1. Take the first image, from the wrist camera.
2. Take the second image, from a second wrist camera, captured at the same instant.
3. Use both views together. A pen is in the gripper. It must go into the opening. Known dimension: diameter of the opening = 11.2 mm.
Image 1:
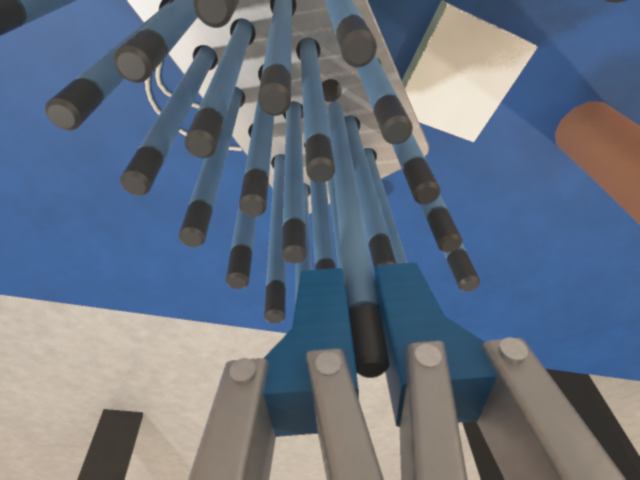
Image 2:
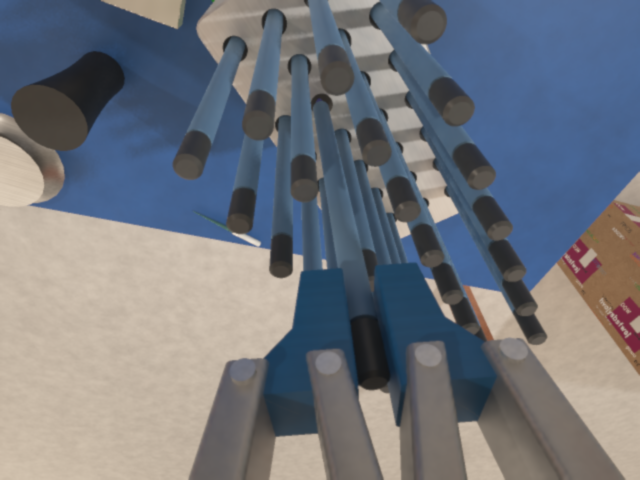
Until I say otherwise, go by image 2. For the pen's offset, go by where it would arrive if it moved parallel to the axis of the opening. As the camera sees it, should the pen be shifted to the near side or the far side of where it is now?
the far side

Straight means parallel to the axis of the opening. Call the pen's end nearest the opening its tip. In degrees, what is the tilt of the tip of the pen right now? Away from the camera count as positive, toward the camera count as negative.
-2°

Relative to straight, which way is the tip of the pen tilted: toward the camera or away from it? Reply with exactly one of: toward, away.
toward

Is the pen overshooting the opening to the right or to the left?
left

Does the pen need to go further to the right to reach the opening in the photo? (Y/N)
Y
